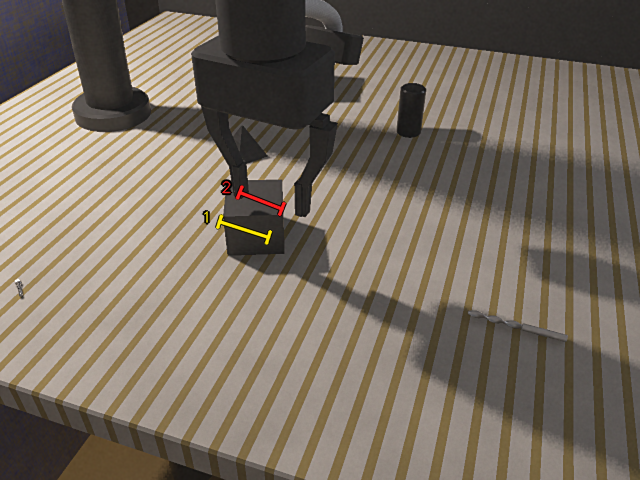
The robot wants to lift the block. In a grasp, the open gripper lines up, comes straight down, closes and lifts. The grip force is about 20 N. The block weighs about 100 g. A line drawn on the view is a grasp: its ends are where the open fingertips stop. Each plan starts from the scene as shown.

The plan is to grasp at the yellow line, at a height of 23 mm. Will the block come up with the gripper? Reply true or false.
false

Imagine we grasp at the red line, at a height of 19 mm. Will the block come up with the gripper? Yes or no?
No
